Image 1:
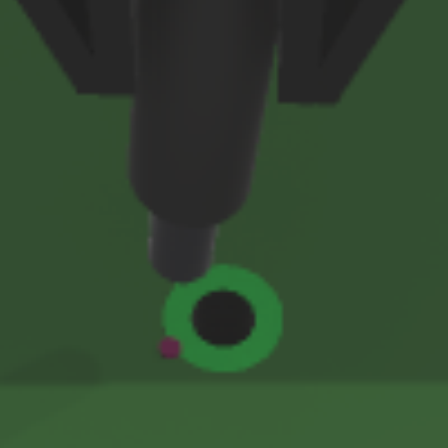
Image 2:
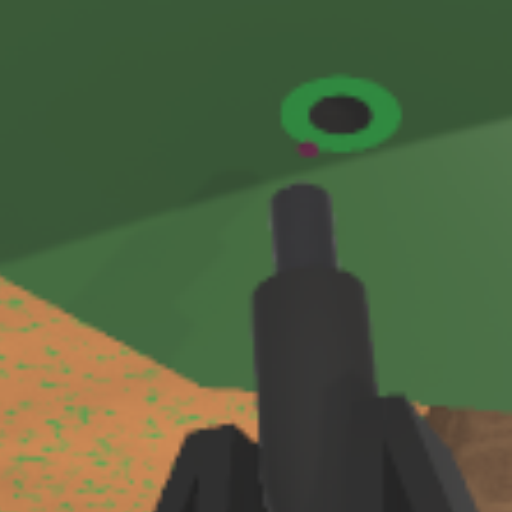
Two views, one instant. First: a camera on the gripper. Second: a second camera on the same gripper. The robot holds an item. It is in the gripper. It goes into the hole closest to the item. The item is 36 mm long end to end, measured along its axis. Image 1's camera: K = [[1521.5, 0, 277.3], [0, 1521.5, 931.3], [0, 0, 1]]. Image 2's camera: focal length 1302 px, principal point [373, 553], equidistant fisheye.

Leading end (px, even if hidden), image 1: [179, 260]
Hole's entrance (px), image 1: [223, 318]
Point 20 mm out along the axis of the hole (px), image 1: [224, 163]
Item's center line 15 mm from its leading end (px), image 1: [194, 136]
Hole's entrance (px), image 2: [340, 115]
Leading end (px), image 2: [300, 195]
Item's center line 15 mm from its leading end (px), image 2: [312, 339]
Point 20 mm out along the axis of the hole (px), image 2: [337, 302]
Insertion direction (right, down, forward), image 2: [0.00, -0.94, 0.34]
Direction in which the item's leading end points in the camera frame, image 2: [-0.10, -0.93, 0.37]
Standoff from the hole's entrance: 8.0 mm
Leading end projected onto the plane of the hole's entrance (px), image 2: [302, 125]
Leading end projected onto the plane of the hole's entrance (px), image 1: [181, 317]
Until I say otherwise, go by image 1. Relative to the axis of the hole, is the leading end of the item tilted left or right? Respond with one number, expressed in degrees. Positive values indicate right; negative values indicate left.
-6
